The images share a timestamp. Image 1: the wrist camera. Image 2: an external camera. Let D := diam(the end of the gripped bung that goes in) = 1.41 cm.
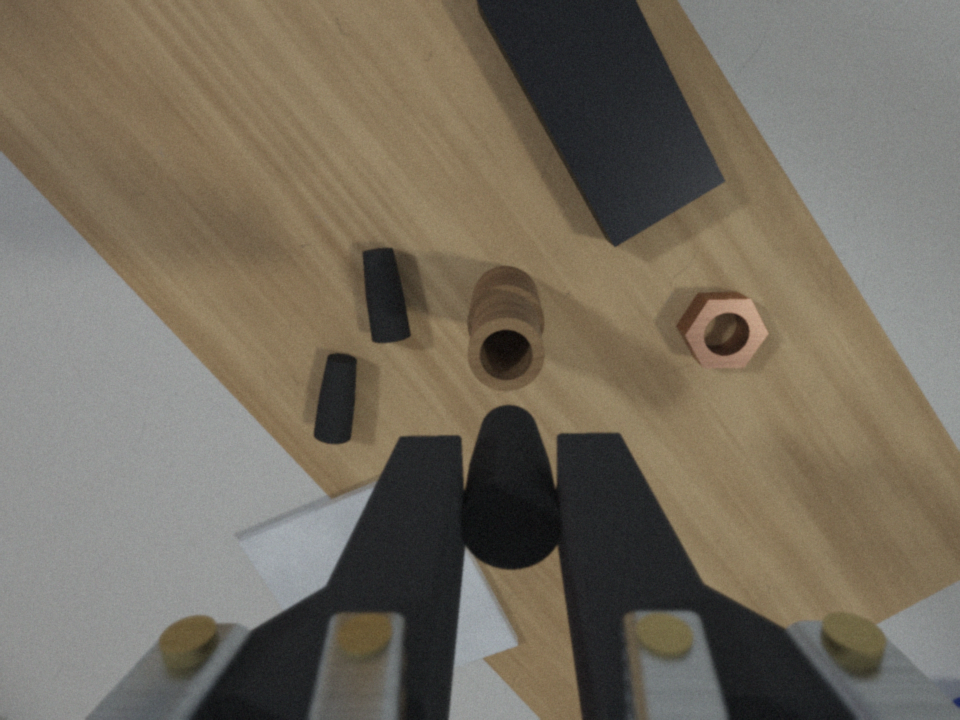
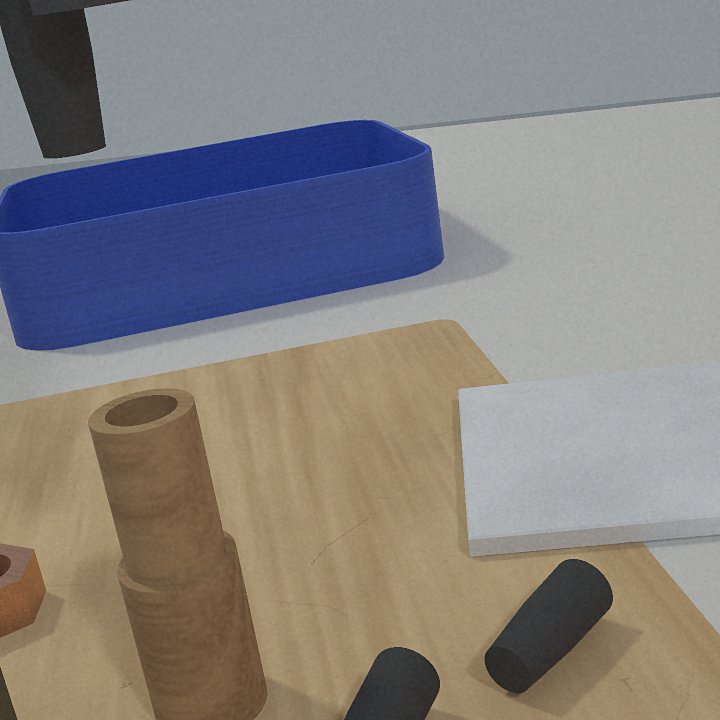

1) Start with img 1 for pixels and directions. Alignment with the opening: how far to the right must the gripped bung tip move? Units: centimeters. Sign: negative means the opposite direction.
-0.04
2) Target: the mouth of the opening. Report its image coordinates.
[506, 355]
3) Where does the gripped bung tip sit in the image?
[508, 431]
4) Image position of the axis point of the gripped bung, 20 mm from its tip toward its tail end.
[509, 481]
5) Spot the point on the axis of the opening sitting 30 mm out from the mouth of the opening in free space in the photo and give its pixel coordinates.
[506, 394]
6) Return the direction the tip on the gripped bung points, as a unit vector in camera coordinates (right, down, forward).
[0.03, -0.31, 0.95]
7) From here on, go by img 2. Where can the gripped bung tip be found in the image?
[74, 151]
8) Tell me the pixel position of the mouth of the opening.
[141, 410]
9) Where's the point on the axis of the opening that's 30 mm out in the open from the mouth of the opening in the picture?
[106, 266]
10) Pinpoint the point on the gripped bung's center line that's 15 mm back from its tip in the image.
[54, 66]
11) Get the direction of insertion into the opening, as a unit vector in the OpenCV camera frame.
[0.14, 0.92, 0.36]
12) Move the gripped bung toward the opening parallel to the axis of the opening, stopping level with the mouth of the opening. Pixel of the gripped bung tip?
[137, 411]
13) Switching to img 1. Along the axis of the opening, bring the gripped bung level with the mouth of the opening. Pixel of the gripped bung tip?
[507, 352]
